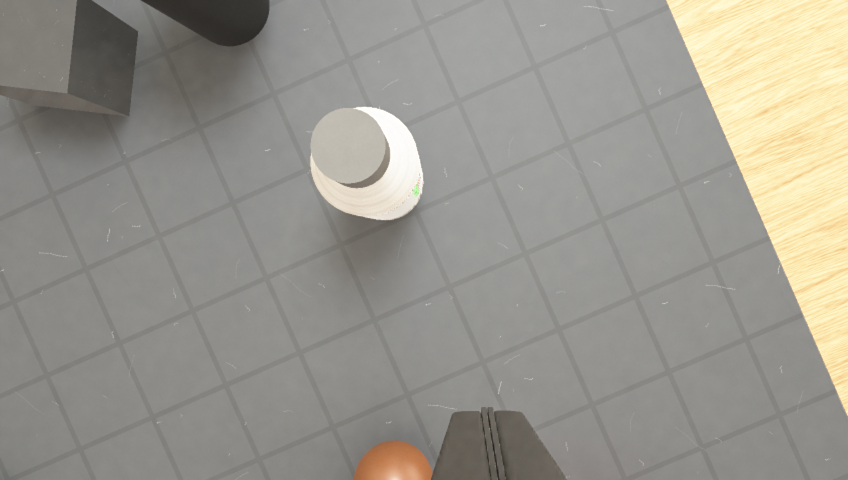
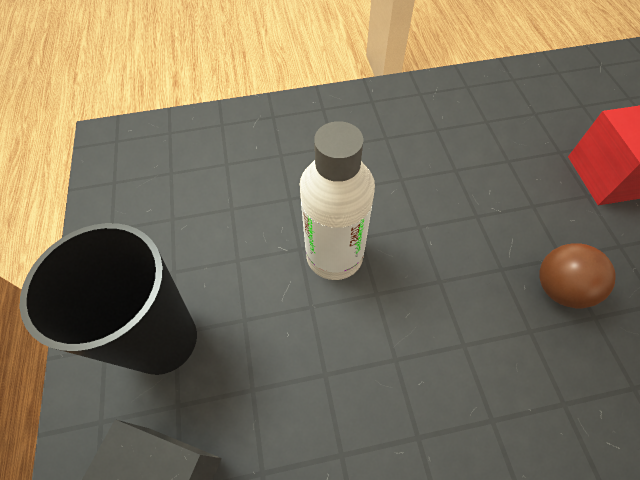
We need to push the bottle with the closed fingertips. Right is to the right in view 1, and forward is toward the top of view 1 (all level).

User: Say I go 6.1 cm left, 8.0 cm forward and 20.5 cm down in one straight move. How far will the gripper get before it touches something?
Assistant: About 13.4 cm
